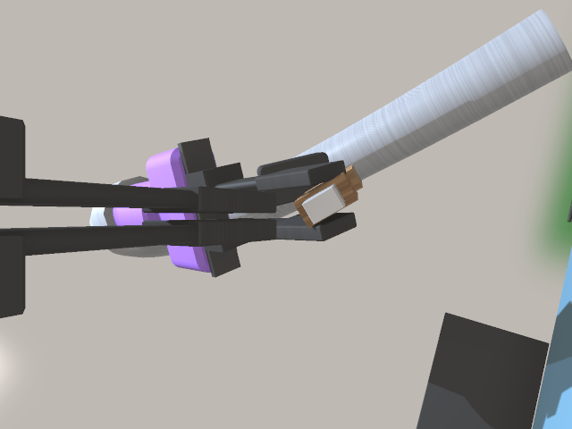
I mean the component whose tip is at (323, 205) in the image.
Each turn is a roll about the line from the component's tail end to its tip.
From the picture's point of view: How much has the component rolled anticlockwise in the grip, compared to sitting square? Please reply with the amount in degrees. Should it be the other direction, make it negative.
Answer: +19
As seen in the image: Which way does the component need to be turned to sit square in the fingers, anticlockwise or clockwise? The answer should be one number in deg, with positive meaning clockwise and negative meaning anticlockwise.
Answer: +19
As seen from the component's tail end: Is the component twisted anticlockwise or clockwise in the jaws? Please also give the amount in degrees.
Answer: Clockwise, 19°
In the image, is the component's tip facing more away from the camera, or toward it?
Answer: Toward
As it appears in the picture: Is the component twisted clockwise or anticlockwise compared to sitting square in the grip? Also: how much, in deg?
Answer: Anticlockwise, 19°
